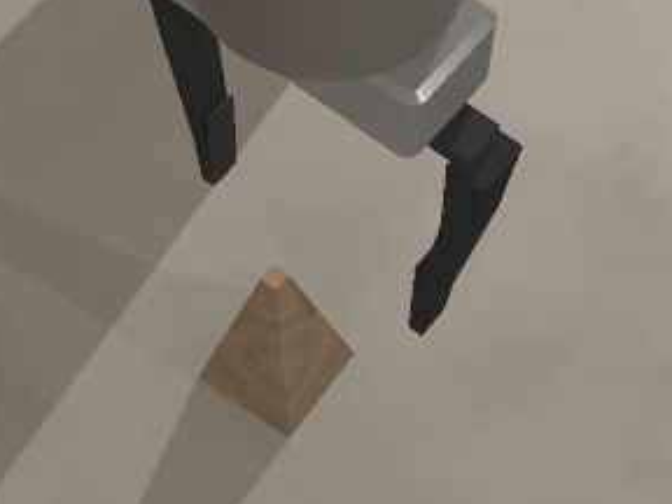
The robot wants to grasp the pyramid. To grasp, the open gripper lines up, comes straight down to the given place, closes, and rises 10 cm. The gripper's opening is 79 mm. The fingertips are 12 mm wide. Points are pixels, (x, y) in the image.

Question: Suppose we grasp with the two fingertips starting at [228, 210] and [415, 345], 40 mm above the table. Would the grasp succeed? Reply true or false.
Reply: false
